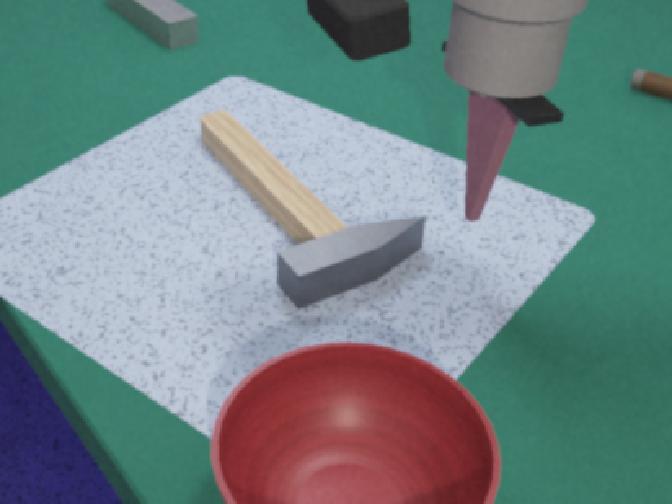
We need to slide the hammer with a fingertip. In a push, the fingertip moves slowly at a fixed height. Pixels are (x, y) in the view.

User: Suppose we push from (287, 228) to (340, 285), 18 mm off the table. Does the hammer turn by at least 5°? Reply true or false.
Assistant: true
